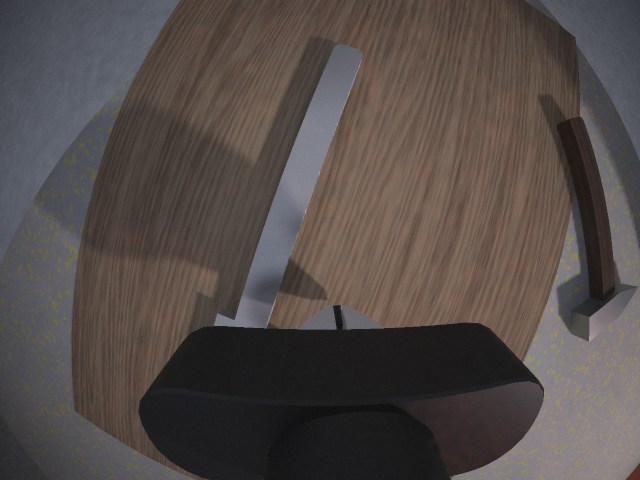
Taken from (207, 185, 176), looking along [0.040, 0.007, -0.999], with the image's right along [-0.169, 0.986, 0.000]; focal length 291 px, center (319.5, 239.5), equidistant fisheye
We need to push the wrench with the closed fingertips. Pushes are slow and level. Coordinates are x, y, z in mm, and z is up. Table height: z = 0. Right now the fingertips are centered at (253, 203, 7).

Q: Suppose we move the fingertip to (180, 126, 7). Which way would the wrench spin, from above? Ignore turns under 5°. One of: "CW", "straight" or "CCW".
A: CW
